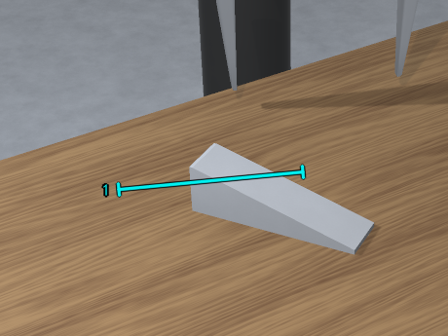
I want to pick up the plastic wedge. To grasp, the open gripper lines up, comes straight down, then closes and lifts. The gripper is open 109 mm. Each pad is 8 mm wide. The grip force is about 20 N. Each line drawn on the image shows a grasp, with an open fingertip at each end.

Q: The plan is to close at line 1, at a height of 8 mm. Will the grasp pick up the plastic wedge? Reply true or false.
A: false
